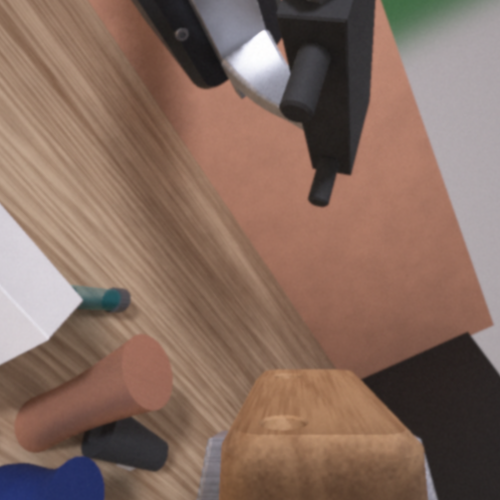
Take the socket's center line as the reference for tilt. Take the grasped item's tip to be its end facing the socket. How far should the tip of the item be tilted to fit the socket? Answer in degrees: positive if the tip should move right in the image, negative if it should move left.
+15.7°
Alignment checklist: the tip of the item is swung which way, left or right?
left
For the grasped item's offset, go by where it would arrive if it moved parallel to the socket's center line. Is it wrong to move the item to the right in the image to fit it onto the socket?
Yes
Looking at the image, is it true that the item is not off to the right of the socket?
No
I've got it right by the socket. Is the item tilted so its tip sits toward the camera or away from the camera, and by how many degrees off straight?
Tip toward the camera, 3.7°
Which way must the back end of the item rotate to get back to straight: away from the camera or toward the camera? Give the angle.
Toward the camera, 3.7°
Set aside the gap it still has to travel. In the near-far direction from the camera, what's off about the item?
It's too near the camera.
